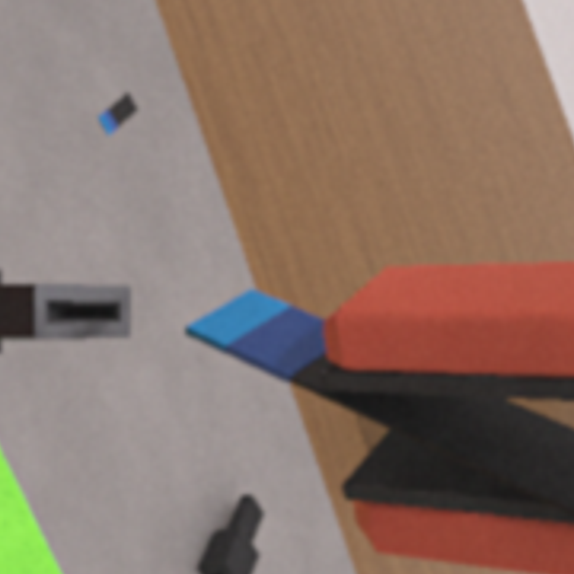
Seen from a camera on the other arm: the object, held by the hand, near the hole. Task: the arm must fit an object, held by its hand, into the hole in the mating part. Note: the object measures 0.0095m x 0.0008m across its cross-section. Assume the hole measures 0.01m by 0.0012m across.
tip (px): [219, 310]
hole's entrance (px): [85, 311]
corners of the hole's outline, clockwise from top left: [48, 304], [119, 304], [119, 318], [48, 319]
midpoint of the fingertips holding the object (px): [359, 407]

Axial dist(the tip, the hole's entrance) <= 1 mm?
no
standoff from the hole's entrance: 7.3 mm
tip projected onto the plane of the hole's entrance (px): [146, 310]
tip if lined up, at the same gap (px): [160, 311]

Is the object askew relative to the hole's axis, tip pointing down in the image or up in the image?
up

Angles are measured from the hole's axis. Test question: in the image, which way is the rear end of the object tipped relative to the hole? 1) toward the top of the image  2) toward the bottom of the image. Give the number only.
2

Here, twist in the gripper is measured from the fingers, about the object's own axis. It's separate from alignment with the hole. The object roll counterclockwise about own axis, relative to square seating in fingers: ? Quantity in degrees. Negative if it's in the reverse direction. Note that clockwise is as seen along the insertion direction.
-1

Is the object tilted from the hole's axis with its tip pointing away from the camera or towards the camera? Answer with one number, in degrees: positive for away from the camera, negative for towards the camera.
0

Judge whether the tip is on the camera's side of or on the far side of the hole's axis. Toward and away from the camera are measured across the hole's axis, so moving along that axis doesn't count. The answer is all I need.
far side

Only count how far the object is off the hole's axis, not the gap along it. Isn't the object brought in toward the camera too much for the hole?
No

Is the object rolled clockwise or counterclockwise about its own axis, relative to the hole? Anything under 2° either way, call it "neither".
counterclockwise

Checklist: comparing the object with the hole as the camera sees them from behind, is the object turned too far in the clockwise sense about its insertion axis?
No

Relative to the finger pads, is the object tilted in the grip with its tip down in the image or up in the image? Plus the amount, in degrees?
20° up
